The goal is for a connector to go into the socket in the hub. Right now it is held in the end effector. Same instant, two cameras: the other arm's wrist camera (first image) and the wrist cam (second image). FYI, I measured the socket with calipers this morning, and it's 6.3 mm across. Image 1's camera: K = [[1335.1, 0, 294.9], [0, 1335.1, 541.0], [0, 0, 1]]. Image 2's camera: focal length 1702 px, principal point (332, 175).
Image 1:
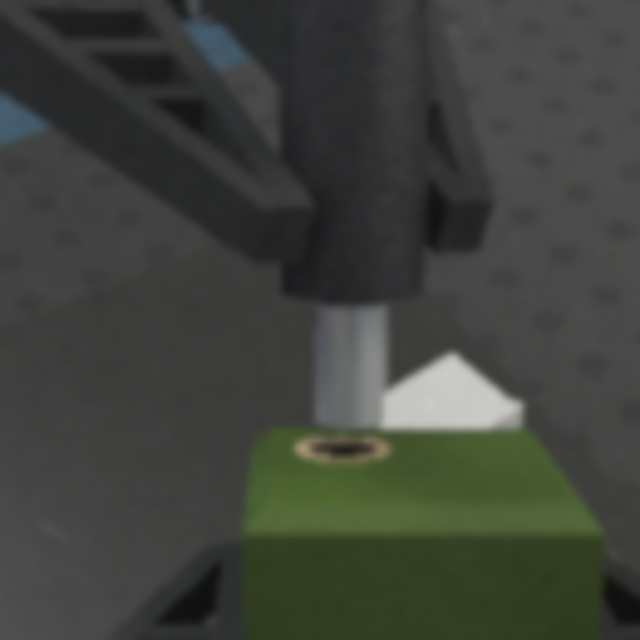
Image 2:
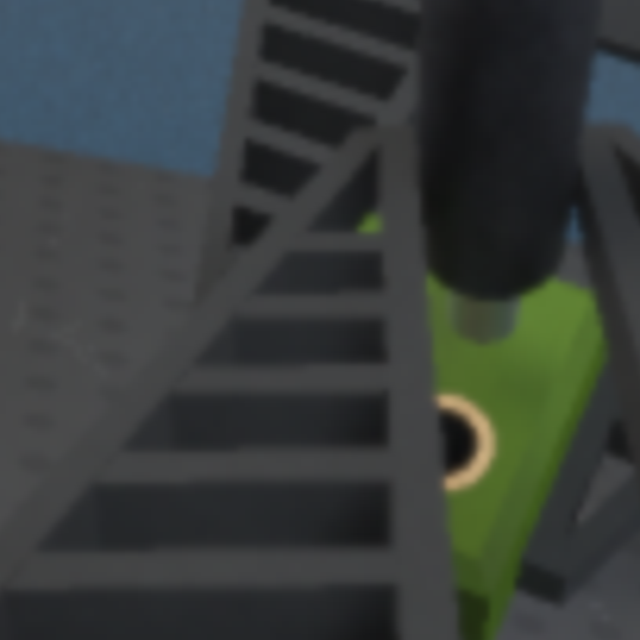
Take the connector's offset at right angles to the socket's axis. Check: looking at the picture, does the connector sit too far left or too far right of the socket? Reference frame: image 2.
Too far right
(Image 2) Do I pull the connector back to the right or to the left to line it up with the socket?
left
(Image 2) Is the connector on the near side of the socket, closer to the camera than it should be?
No
